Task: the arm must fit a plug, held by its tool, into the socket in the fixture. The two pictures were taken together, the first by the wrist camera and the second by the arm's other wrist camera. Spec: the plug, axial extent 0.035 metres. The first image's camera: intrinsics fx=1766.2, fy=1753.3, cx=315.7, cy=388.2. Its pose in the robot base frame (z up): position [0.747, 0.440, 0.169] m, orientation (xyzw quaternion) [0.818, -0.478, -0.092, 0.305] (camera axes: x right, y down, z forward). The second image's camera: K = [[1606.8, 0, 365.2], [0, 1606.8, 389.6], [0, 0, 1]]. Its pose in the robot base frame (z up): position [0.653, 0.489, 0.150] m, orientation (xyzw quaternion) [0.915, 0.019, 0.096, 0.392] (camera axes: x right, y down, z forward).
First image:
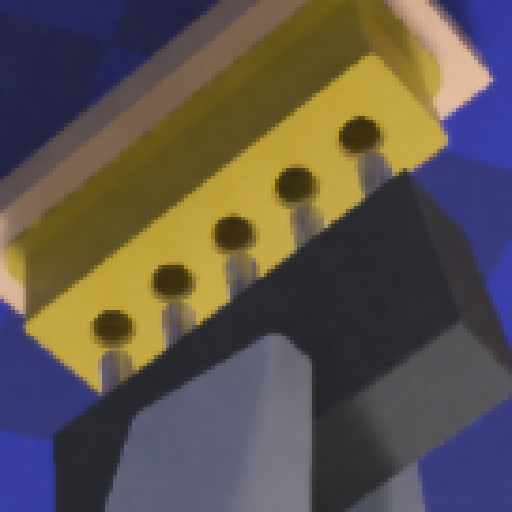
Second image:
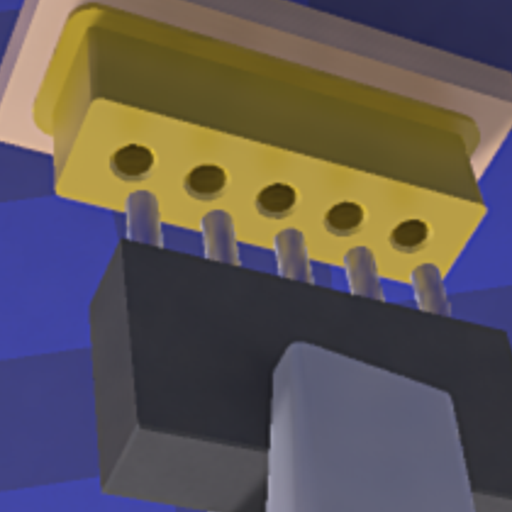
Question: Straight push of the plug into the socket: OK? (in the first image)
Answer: Yes. It's lined up and straight, so guide it straight in.
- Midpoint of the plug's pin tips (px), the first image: (240, 267)
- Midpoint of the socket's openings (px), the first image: (233, 235)
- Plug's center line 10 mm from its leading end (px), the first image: (252, 325)
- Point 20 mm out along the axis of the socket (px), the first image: (256, 350)
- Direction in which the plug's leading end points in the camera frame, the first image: [-0.14, -0.59, 0.80]
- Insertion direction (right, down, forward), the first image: [-0.14, -0.59, 0.80]
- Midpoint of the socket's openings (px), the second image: (278, 200)
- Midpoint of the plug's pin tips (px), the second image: (289, 239)
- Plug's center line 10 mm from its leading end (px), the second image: (302, 306)
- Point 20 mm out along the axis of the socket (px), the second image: (304, 333)
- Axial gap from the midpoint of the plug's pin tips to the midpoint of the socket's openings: 6.4 mm
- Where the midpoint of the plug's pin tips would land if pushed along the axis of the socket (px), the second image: (281, 200)
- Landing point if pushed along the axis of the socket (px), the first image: (233, 232)
